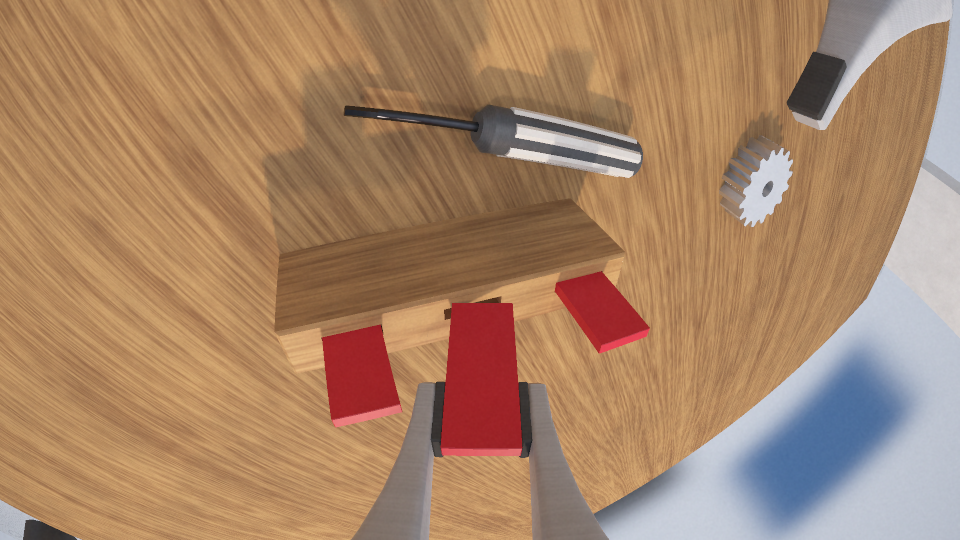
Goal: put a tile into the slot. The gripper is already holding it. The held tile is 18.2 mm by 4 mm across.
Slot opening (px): (473, 308)
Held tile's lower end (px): (482, 307)
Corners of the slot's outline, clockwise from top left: (443, 309), (501, 296), (500, 306), (444, 320)
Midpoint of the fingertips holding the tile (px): (481, 391)
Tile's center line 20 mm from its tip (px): (482, 358)
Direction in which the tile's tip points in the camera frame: [0.01, -0.62, 0.79]
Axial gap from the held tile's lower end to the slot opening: 3 mm
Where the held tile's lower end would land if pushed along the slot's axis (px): (478, 300)
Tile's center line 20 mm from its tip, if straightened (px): (507, 355)
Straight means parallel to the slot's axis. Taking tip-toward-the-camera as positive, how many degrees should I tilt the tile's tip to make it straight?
7 degrees
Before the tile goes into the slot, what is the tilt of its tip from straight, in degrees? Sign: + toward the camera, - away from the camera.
-7°
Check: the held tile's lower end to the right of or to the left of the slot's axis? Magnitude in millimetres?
Right, 3 mm
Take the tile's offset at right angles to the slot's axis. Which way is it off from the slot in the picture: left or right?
Right
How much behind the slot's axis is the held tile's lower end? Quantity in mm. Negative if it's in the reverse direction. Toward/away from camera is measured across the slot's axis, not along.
-2
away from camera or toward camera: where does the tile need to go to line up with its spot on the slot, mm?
away from camera, 2 mm
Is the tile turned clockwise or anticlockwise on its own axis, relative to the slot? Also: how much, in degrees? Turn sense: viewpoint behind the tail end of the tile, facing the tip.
0 deg
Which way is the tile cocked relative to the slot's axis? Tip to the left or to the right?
Right
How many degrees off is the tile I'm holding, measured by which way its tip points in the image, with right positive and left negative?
19°
